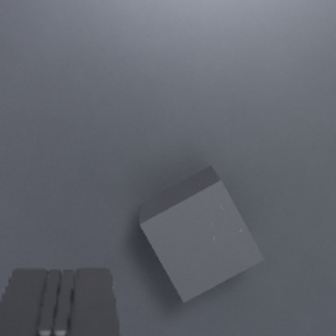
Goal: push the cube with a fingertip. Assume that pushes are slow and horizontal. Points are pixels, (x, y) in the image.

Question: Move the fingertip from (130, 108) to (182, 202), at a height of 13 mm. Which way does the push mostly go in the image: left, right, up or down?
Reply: down

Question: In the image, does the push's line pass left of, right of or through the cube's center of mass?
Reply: Through it

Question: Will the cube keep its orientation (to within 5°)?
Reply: Yes.
